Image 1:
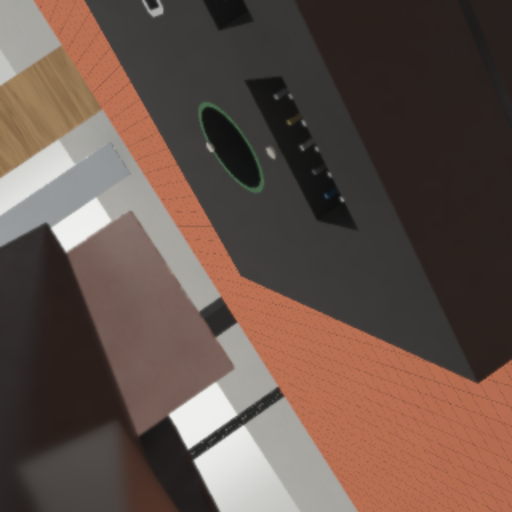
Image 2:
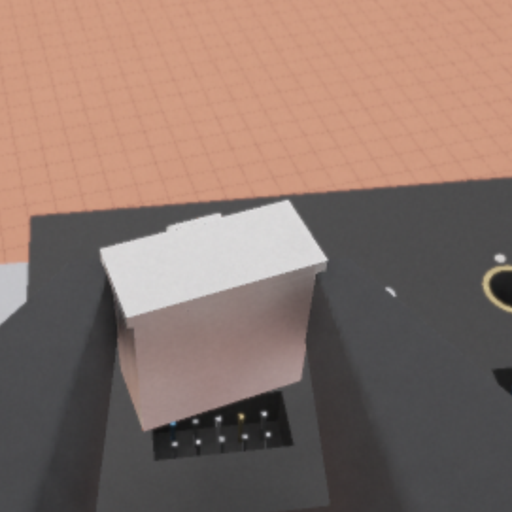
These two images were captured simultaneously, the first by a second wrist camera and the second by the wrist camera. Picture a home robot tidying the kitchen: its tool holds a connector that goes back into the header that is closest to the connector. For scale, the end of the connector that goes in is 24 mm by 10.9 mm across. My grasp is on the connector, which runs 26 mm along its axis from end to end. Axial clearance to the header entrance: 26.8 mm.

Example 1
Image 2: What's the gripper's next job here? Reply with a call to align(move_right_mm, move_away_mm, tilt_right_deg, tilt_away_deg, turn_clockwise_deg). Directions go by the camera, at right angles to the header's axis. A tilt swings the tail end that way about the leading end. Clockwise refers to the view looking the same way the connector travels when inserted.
align(1.8, 7.9, 0, 0, 14)
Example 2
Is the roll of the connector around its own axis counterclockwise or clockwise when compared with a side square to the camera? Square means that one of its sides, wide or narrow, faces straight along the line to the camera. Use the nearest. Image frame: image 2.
counterclockwise
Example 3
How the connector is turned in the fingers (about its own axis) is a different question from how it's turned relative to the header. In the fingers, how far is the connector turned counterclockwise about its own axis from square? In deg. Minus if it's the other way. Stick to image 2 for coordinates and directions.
21
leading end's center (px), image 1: (174, 288)
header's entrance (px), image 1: (300, 154)
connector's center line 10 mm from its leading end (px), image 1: (112, 331)
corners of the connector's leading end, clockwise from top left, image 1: (118, 216), (131, 209), (236, 367), (213, 359)
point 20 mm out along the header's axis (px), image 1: (185, 233)
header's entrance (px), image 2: (220, 424)
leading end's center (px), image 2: (210, 376)
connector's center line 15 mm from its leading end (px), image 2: (211, 312)
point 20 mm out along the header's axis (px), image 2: (222, 359)
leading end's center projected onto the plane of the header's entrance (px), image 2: (208, 464)
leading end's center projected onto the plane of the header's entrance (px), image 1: (338, 176)
